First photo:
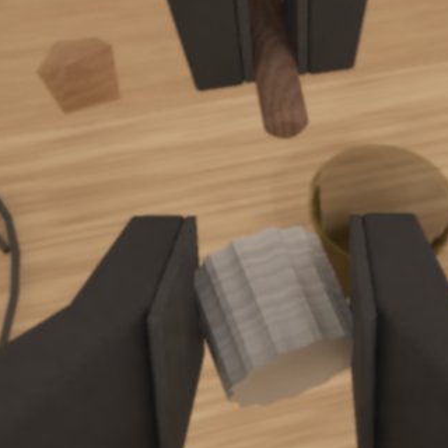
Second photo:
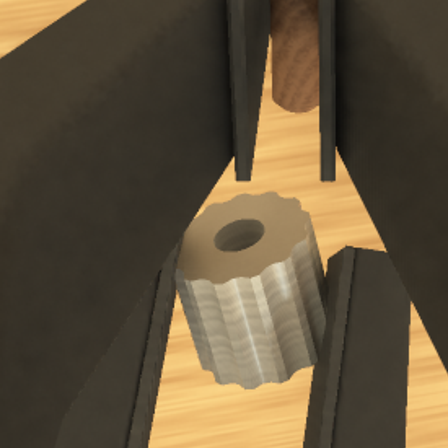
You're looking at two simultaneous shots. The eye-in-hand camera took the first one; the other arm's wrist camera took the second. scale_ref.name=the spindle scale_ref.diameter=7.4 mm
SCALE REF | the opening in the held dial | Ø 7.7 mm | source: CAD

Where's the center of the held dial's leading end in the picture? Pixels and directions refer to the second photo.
(239, 235)
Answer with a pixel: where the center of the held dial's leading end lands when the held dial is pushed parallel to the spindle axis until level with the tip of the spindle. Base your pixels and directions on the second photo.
(234, 97)
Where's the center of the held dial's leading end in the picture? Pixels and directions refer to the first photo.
(253, 266)
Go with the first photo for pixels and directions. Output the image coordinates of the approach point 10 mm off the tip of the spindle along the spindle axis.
(298, 181)
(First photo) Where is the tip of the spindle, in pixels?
(287, 129)
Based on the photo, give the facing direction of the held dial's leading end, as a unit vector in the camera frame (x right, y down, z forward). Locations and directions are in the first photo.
[-0.38, -0.84, 0.40]
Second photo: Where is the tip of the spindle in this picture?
(299, 104)
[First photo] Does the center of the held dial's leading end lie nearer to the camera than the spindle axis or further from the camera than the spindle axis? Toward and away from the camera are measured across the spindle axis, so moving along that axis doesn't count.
further
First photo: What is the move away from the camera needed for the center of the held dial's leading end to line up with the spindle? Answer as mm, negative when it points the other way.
-1
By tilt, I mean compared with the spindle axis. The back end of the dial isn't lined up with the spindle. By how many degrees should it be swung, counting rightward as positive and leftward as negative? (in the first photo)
-12°
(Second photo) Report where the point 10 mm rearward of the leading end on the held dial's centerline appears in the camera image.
(254, 290)
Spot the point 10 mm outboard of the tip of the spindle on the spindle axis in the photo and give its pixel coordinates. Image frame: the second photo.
(300, 168)
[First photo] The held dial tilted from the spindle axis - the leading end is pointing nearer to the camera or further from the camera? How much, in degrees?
1° nearer
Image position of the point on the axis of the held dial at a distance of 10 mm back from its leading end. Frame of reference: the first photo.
(277, 323)
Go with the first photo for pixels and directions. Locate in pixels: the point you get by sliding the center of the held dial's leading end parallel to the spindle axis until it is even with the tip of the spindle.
(232, 145)
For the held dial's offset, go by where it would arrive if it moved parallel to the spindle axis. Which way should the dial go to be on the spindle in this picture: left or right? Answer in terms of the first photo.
right
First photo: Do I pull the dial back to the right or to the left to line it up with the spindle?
right
